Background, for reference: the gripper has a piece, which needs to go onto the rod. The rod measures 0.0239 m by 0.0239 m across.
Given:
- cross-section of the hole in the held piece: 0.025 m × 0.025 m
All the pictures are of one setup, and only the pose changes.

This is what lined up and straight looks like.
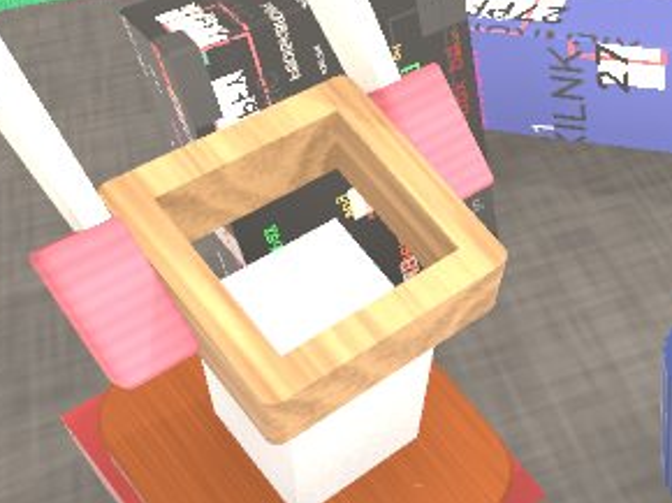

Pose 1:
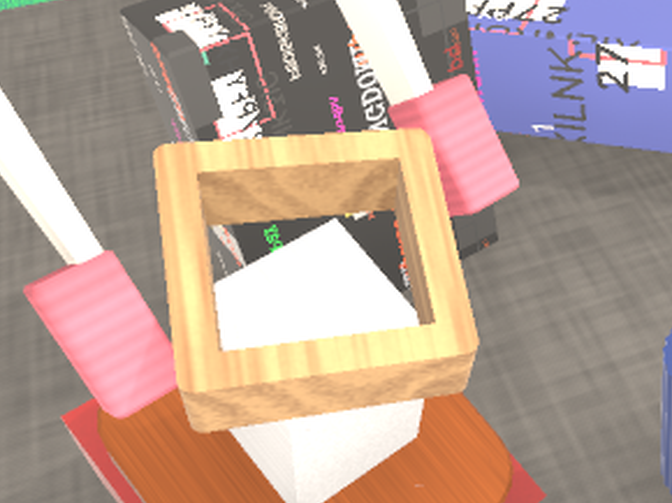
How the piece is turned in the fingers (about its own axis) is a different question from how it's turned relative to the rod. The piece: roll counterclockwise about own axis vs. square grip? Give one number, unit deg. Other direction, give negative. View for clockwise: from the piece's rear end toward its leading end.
-27
